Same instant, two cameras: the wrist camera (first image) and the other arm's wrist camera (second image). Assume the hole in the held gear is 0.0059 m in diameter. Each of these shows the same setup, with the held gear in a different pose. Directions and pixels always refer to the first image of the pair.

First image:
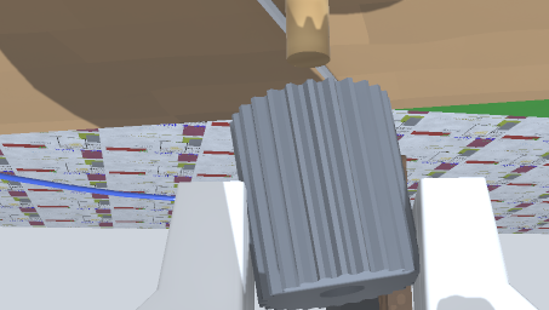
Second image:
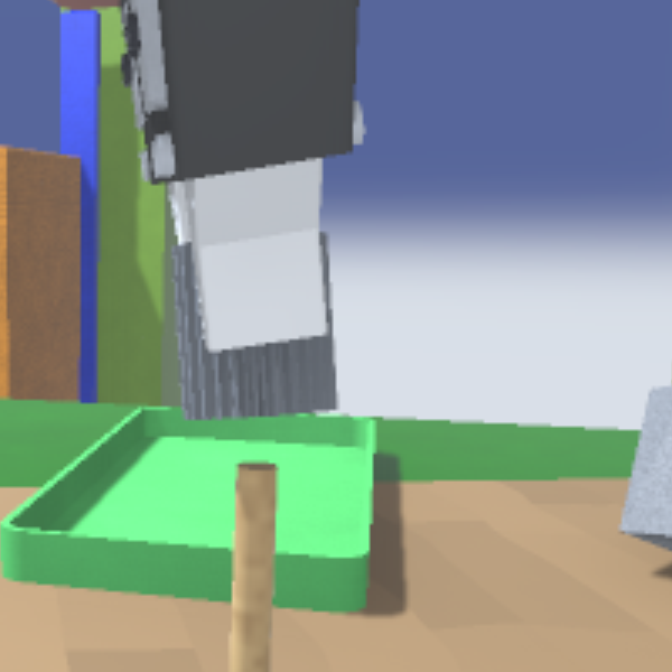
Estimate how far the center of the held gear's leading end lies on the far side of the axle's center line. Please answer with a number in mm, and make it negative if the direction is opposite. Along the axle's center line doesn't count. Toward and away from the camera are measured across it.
0.0

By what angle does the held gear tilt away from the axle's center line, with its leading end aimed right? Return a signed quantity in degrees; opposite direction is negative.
-8.2
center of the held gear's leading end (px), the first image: [310, 114]
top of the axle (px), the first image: [308, 59]

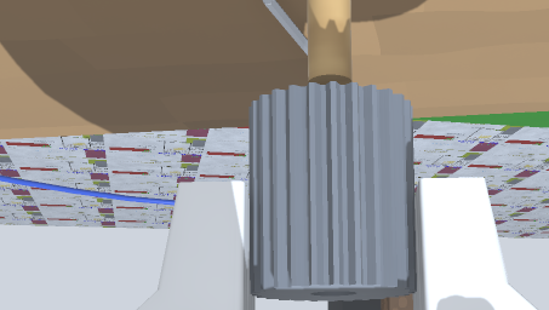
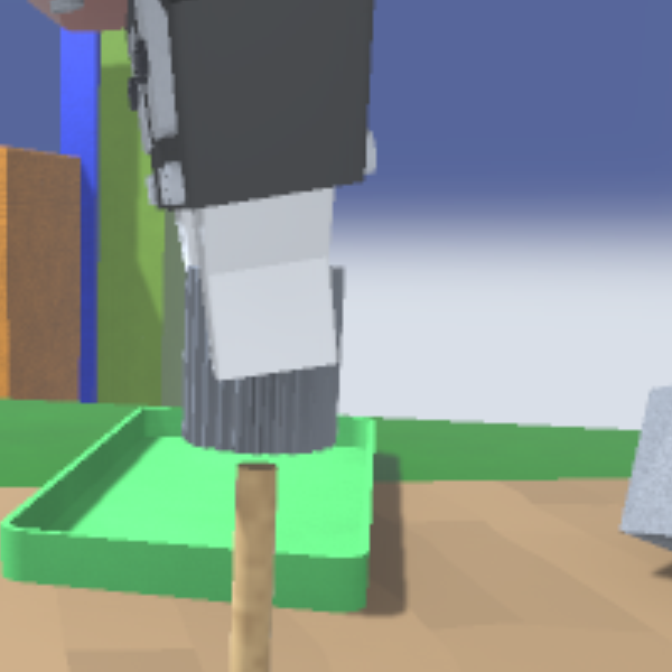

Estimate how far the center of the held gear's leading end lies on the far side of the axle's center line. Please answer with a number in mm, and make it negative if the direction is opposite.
0.0

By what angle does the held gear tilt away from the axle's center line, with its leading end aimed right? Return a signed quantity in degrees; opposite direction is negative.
0.0
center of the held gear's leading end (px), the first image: [330, 110]
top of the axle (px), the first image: [330, 82]
